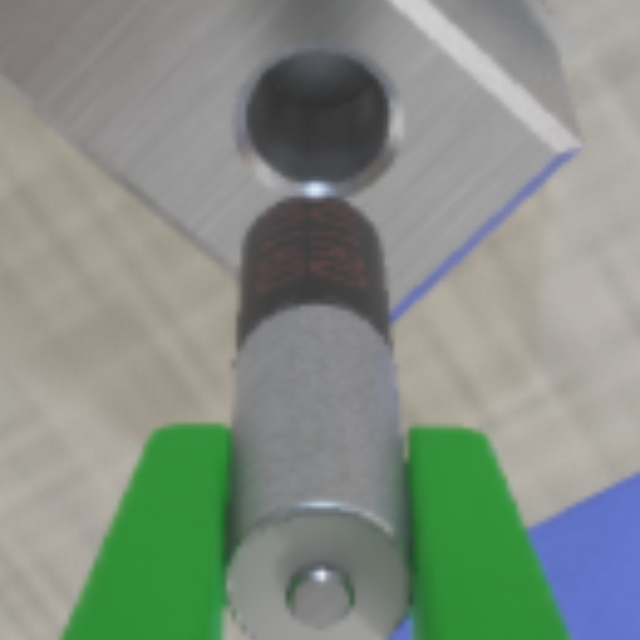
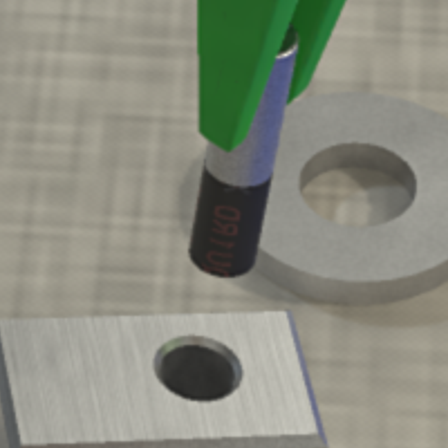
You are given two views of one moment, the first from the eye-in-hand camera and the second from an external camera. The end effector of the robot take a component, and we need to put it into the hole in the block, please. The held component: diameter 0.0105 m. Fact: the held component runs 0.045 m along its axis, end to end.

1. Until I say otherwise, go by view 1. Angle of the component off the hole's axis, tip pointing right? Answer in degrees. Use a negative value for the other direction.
-1
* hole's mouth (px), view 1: [318, 123]
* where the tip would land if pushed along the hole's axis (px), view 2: [197, 369]
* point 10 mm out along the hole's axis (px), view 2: [207, 325]
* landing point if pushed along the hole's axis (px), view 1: [314, 124]
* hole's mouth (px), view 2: [198, 368]
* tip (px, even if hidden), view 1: [312, 258]
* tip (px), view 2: [222, 256]
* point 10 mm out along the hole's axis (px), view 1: [317, 171]
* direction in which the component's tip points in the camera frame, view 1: [0.00, -0.48, 0.88]
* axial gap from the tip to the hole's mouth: 2.57 cm
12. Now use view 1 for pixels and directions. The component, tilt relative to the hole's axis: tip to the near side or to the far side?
far side
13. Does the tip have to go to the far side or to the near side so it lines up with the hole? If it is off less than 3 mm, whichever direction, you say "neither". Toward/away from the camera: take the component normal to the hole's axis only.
neither
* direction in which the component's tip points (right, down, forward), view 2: [-0.11, 0.67, 0.73]
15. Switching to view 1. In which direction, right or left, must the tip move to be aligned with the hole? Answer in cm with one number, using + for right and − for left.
0.03
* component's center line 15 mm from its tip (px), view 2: [235, 183]
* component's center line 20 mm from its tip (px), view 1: [315, 384]
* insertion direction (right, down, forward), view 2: [-0.13, 0.64, 0.76]
